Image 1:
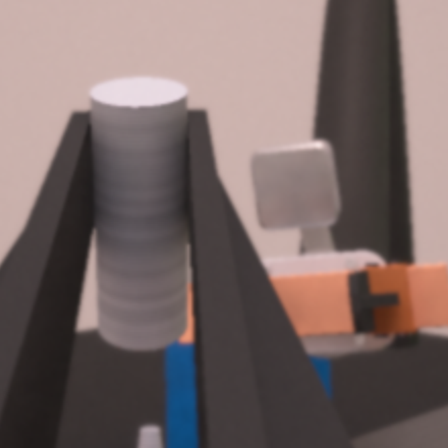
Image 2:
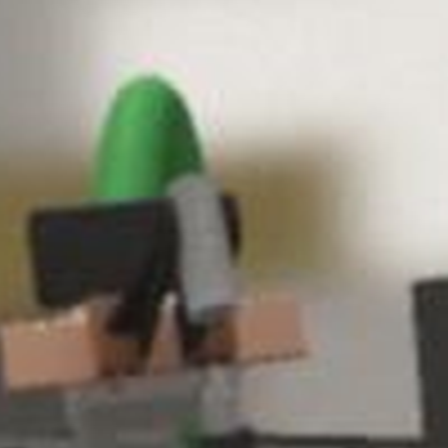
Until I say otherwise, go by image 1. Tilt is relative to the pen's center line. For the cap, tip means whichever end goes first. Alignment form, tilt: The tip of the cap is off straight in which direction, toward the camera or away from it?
The tip is off straight by 22° away from the camera.

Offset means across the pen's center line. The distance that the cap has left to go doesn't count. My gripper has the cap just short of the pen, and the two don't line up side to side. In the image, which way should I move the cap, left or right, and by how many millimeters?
Right, 1 mm

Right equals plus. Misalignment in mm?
-1 mm
